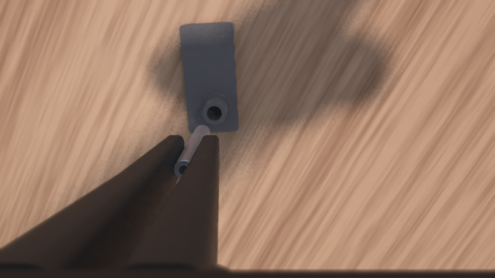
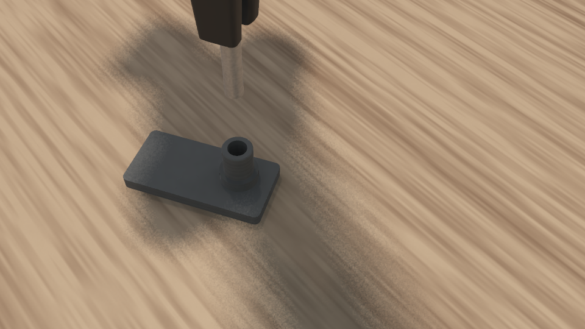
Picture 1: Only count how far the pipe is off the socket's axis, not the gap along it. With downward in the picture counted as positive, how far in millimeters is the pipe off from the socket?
+1.9 mm
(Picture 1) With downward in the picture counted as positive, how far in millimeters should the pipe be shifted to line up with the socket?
-1.9 mm
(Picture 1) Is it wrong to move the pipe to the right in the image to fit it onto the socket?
No
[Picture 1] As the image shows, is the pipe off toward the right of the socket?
No
